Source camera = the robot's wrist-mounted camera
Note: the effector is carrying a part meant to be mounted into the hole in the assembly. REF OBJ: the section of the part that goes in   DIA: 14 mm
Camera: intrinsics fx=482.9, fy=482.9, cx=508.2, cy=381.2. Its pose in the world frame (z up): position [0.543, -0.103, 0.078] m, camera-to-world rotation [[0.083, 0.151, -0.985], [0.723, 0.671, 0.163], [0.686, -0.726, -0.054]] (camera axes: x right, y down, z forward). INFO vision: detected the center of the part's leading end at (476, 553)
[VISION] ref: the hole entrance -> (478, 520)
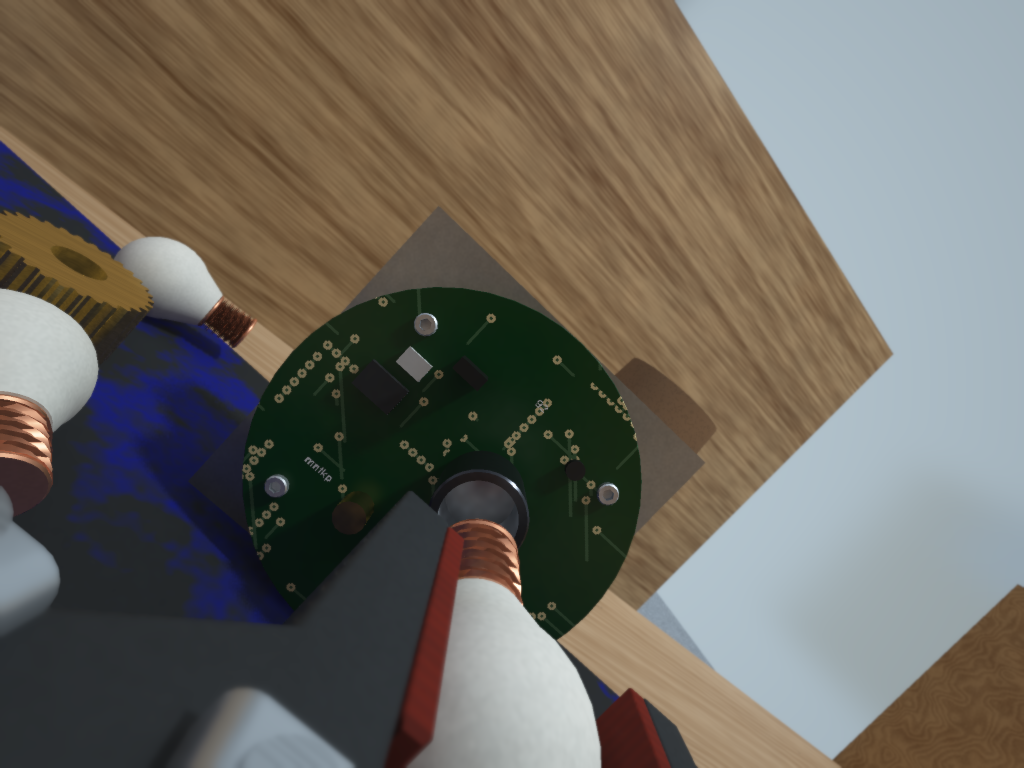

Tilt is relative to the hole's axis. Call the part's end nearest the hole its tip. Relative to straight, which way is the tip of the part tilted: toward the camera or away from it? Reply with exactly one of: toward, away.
toward

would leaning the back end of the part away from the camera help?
no

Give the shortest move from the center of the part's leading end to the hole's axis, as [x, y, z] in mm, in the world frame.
[0.0, -0.3, 0.0]

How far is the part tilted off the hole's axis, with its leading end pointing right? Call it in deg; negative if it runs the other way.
-1

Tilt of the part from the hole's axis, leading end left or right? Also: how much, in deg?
1° left

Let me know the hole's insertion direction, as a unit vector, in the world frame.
[-1.00, 0.08, 0.00]

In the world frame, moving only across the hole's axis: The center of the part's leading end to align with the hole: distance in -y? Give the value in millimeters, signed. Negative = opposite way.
0

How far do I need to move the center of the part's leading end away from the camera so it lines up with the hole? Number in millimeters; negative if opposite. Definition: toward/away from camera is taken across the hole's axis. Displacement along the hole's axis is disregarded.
0

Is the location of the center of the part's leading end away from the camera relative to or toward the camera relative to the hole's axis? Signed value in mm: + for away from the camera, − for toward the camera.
0

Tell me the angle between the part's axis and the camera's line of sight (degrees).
38

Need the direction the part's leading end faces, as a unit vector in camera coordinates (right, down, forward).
[-0.03, -0.31, 0.95]

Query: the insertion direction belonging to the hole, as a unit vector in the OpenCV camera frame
[-0.03, -0.10, 0.99]

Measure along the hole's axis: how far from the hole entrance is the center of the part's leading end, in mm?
13 mm

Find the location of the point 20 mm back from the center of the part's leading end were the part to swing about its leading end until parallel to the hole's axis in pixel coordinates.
(469, 628)

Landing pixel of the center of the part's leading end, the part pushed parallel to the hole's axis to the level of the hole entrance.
(479, 521)

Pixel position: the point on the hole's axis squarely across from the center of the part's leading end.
(474, 552)
